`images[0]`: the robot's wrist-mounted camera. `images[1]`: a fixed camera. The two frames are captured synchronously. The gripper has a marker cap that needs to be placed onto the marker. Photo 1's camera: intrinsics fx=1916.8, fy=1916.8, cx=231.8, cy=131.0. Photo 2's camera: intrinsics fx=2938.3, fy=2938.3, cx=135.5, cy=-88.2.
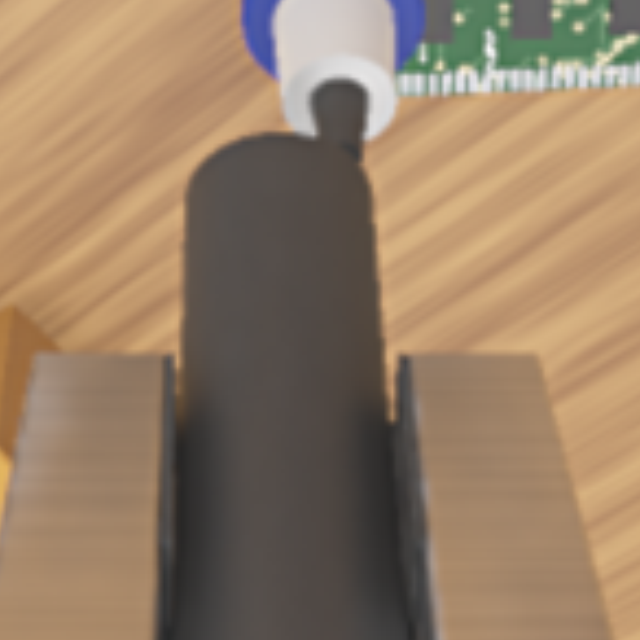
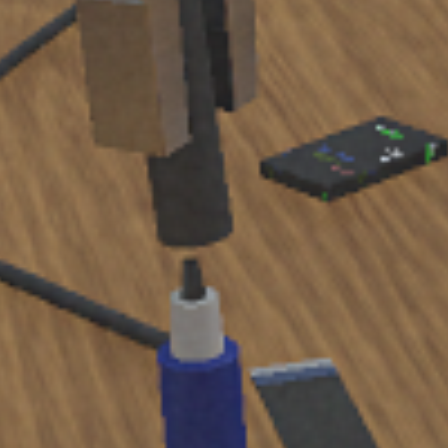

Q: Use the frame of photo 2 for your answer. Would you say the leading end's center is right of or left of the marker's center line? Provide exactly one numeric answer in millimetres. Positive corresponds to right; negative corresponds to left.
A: 2
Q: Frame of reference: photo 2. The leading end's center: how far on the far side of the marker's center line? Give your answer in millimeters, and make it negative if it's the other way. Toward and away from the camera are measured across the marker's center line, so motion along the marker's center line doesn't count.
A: 6
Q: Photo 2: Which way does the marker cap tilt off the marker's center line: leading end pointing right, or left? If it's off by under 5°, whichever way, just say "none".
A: none
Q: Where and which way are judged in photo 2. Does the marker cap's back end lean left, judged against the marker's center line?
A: yes
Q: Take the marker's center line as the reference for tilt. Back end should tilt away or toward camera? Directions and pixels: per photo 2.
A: toward
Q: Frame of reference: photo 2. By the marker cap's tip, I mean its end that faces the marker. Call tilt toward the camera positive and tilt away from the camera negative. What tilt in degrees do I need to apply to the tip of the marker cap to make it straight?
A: -3°
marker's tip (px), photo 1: (343, 158)
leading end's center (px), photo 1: (278, 199)
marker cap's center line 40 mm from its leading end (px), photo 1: (289, 612)
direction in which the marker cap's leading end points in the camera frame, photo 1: [0.00, -0.67, 0.74]
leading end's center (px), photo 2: (196, 234)
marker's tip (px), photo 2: (190, 259)
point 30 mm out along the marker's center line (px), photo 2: (179, 121)
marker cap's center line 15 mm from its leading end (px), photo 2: (185, 165)
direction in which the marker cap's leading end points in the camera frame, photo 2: [0.15, 0.96, 0.25]
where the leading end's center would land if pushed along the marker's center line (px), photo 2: (197, 248)
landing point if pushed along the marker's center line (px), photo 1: (278, 175)
